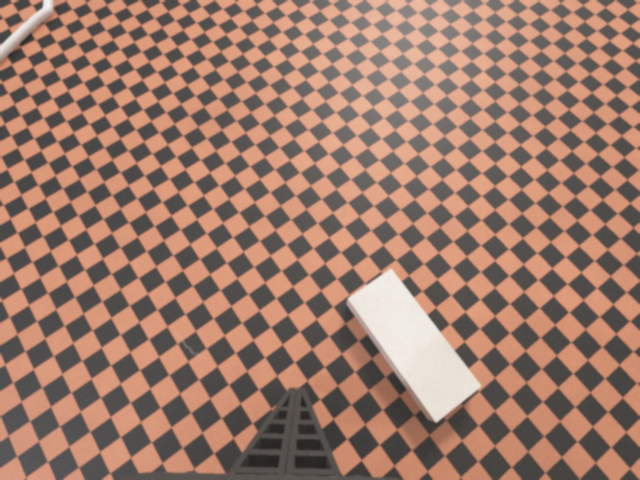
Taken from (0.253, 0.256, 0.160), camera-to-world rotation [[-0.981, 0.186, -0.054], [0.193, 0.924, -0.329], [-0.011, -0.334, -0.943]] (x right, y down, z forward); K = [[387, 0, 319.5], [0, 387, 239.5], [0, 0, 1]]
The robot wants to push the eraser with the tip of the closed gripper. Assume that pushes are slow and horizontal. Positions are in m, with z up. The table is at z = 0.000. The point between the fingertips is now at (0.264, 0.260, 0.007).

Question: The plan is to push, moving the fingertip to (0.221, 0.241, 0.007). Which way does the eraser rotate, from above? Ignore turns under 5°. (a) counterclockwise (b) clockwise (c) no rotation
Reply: b

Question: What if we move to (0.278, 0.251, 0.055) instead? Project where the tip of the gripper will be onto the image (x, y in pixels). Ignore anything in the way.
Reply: (221, 373)
